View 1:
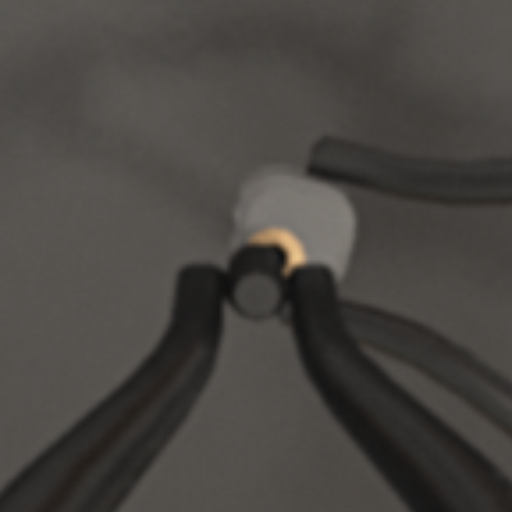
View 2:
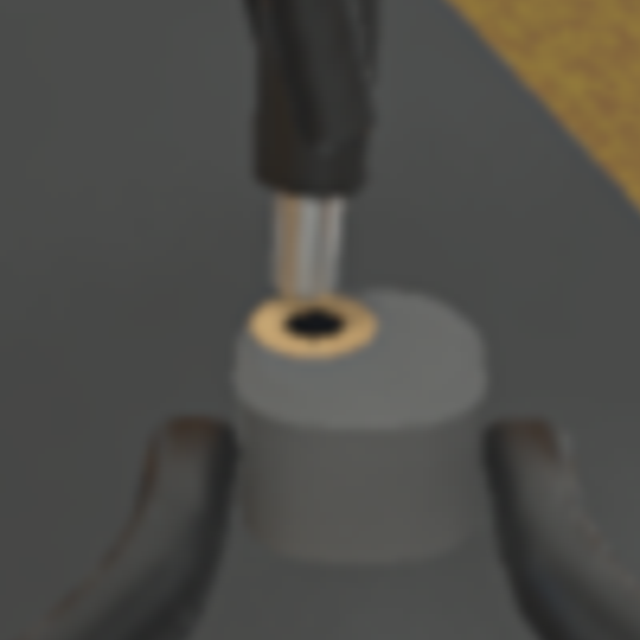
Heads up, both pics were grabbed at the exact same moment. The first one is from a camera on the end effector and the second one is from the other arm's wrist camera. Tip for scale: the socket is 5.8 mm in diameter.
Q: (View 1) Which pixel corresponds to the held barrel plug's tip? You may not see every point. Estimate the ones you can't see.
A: [255, 262]
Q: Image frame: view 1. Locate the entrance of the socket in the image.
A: [273, 258]
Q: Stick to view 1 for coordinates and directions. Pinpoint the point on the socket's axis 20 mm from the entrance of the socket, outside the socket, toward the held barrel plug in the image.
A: [276, 285]
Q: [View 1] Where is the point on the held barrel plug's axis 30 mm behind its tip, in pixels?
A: [257, 290]
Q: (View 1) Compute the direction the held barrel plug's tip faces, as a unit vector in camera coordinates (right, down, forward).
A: [-0.18, -0.22, 0.96]
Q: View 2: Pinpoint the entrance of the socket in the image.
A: [314, 324]
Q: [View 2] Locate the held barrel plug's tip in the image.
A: [303, 290]
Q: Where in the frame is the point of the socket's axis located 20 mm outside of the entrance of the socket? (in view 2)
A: [308, 109]
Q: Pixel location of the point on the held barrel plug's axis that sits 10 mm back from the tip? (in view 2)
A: [309, 185]
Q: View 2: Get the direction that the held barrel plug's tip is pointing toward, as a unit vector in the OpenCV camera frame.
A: [-0.15, 0.80, 0.58]
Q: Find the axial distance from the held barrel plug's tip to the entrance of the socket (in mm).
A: 1.7 mm
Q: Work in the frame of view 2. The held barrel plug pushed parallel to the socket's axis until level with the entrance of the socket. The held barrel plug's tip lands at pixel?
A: [303, 307]
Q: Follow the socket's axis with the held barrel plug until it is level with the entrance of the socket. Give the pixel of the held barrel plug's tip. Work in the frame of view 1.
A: [255, 260]
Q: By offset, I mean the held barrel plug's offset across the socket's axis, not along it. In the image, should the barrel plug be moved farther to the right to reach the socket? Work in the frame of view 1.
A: Yes
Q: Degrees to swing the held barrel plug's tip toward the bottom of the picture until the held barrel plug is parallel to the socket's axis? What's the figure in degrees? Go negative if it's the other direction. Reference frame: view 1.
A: -5
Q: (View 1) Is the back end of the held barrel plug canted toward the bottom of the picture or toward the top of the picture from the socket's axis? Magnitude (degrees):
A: Up, 5°
